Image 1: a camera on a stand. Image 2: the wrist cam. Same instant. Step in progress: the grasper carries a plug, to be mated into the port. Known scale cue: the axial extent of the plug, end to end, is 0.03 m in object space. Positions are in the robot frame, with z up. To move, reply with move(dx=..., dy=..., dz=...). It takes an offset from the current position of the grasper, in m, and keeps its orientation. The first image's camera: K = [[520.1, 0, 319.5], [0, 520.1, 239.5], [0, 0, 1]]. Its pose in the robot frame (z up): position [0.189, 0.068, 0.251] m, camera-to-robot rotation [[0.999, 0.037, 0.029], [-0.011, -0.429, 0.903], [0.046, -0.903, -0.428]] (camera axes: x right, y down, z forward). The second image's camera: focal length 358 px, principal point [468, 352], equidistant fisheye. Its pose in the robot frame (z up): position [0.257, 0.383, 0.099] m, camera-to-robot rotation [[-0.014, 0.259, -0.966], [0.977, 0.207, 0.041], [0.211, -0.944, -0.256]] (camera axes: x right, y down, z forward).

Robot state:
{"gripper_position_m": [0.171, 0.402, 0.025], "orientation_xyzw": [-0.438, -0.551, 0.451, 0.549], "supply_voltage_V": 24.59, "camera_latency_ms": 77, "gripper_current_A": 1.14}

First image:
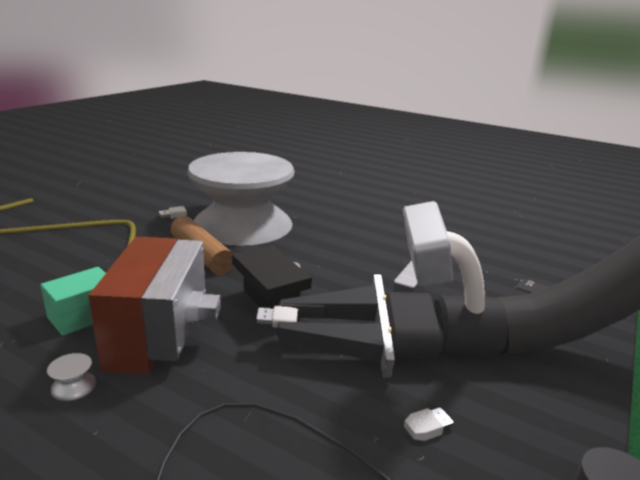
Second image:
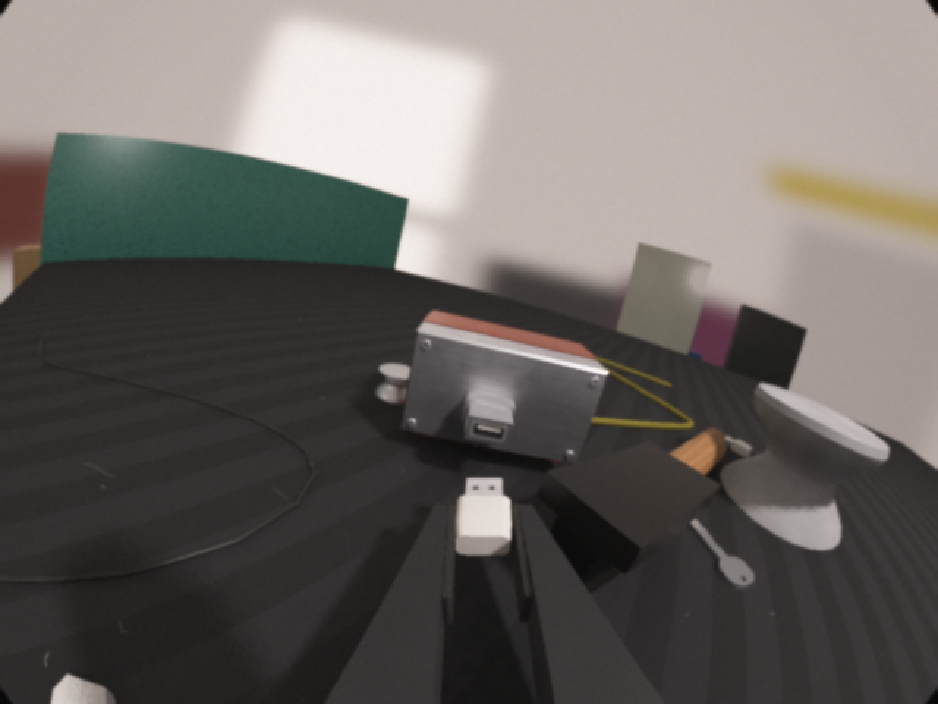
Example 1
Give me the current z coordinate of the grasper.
0.025 m
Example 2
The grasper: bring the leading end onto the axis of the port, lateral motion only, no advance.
move(dx=0.000, dy=0.001, dz=0.005)
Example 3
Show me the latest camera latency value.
77 ms
